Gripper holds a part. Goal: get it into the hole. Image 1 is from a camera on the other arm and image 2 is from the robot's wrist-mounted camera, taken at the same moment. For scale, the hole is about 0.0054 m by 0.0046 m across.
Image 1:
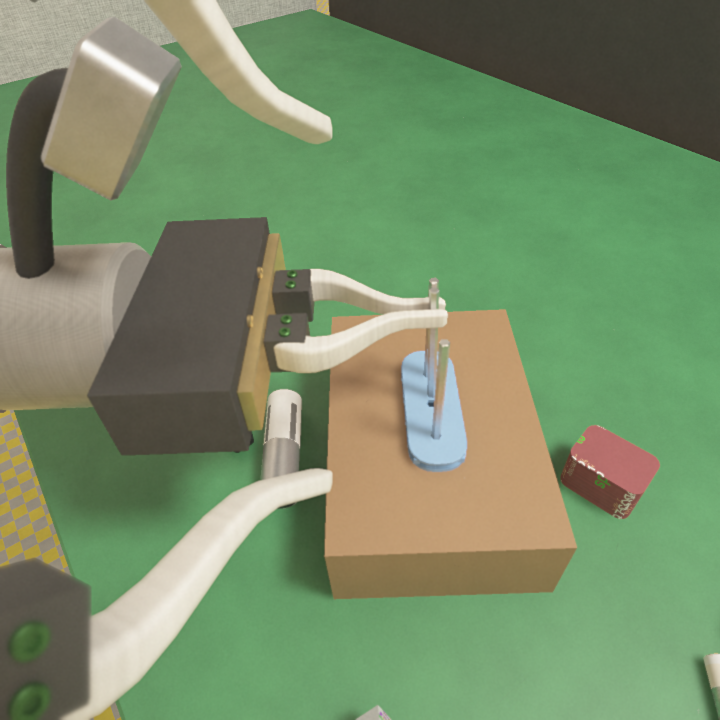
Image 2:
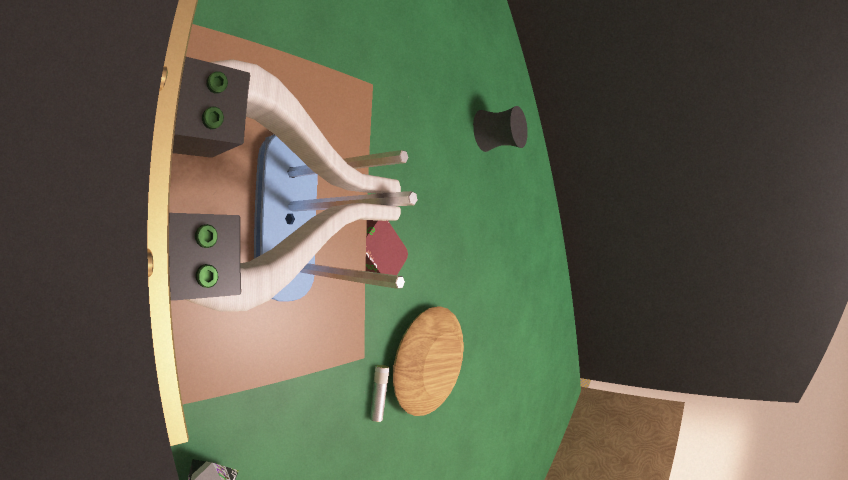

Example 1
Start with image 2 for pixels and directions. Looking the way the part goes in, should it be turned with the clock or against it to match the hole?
Against it
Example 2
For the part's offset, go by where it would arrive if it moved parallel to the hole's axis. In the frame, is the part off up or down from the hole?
up
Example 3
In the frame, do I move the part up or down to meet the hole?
down
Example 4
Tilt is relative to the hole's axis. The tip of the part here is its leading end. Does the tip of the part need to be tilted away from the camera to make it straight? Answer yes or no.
no
